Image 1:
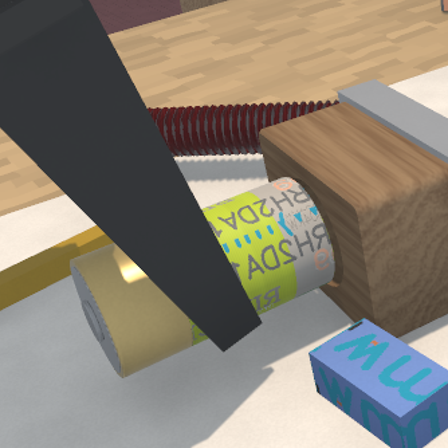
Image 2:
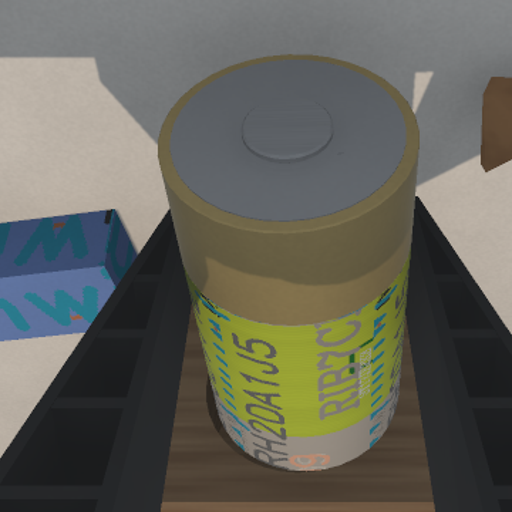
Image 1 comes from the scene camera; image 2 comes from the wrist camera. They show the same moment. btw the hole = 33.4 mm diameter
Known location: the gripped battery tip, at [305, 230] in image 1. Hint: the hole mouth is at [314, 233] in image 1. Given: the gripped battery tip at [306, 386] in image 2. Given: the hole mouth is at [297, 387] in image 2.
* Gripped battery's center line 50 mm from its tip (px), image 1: [137, 302]
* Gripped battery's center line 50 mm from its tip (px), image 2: [292, 193]
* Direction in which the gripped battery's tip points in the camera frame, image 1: [0.80, -0.36, 0.48]
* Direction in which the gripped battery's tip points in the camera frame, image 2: [0.05, 0.64, 0.76]
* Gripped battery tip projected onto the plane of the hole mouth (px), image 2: [306, 392]
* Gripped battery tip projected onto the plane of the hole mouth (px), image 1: [311, 227]
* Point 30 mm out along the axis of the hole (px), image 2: [297, 286]
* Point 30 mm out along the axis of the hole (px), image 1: [216, 272]
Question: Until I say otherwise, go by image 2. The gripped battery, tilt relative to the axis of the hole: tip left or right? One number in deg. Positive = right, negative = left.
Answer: 3
